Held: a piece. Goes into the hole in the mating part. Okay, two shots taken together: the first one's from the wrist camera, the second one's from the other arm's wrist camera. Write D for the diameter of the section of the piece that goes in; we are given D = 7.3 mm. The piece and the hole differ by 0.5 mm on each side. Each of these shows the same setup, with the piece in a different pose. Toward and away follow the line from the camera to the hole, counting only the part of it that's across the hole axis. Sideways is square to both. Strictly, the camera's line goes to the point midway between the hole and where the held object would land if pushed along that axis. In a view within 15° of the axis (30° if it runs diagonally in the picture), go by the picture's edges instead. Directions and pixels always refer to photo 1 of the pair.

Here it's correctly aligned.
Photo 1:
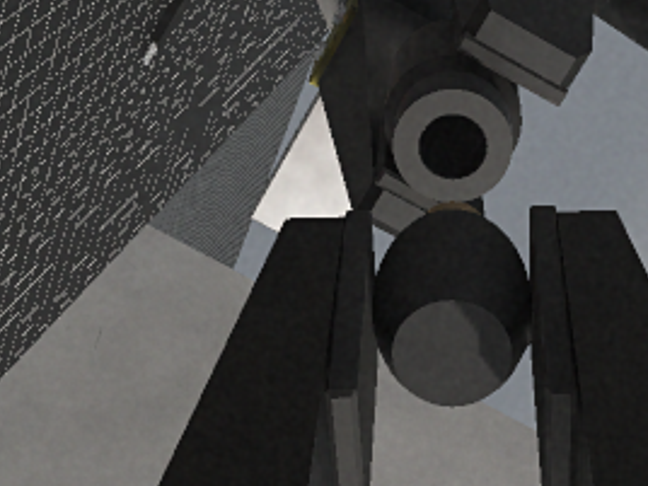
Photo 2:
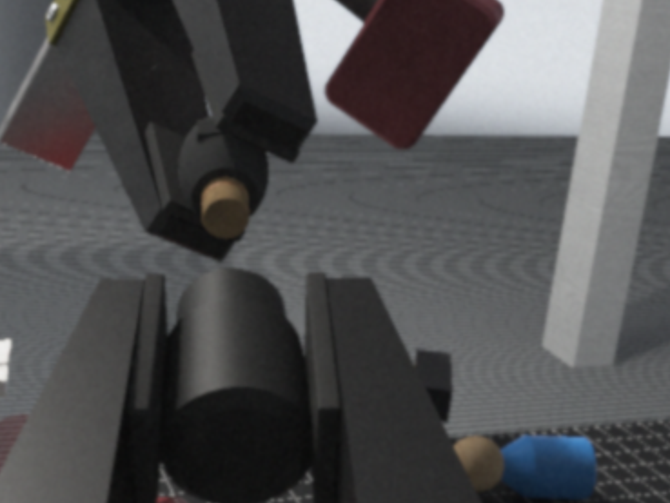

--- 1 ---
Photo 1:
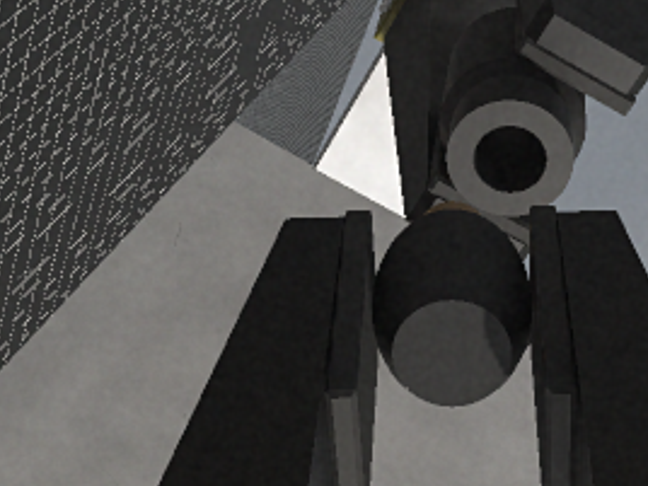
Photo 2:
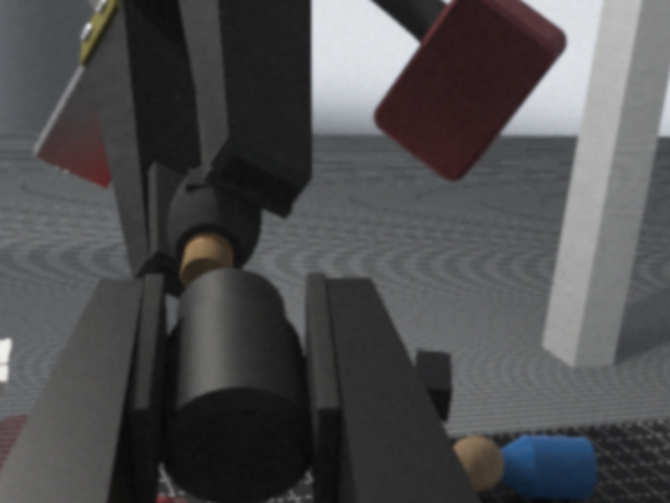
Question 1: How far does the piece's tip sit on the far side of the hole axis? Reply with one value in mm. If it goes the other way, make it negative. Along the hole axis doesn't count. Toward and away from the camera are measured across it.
1.3
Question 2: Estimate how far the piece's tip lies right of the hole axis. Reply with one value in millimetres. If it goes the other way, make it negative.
-5.4
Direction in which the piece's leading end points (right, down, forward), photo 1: [0.02, -0.39, 0.92]
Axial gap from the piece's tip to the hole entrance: 16.7 mm

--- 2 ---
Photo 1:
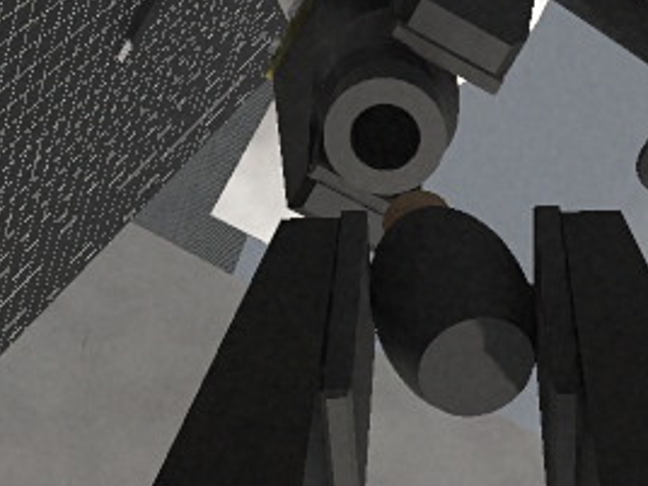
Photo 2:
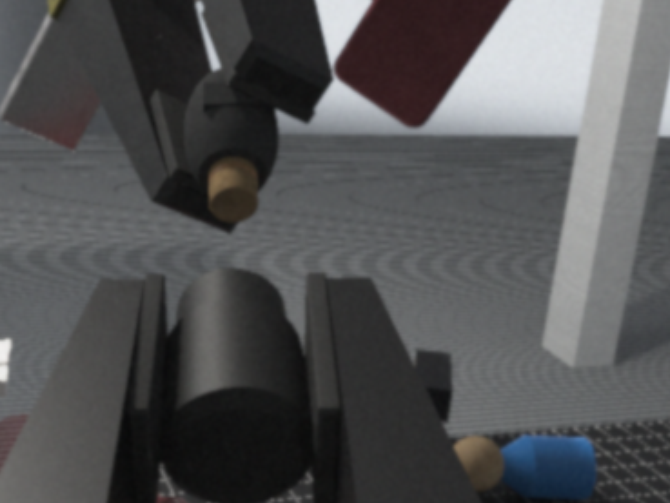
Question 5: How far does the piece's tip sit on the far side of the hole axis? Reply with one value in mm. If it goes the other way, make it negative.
0.7
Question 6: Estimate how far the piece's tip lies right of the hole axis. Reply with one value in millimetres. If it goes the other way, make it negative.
4.3
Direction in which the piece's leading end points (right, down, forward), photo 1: [-0.19, -0.48, 0.85]
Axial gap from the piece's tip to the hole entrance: 22.9 mm

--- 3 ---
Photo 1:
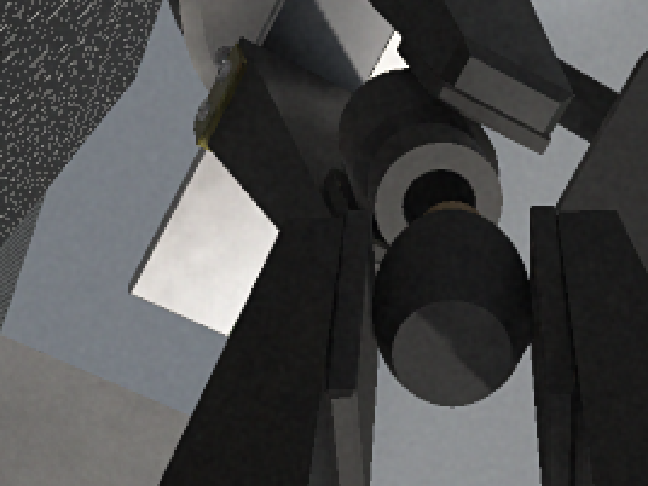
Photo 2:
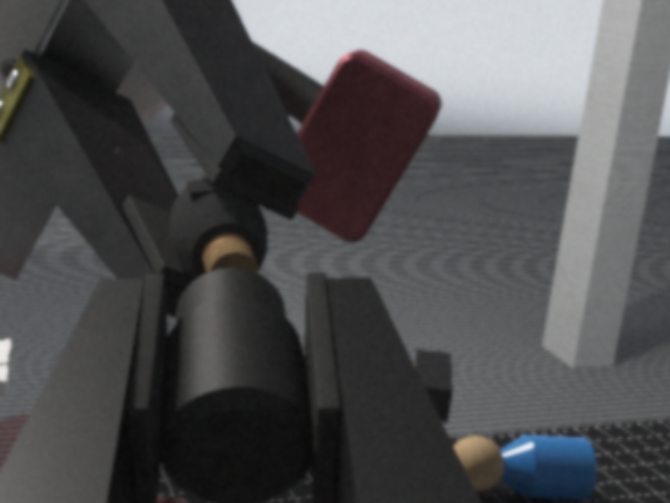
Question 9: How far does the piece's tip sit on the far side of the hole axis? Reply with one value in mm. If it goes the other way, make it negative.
-1.3
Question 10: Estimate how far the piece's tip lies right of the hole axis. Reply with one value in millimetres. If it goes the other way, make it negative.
0.0
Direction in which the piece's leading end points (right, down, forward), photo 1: [0.02, -0.39, 0.92]
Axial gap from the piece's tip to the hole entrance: 11.9 mm
